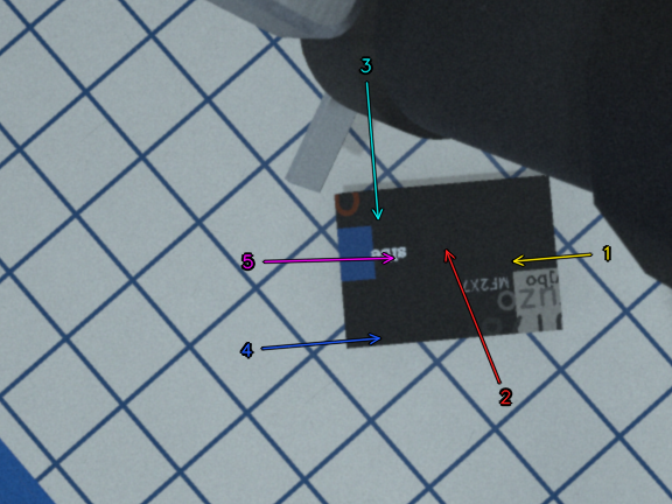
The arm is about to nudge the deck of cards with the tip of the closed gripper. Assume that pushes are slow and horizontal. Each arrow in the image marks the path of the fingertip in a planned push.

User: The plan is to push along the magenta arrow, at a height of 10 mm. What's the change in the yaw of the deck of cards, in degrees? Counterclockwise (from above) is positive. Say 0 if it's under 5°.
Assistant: 0
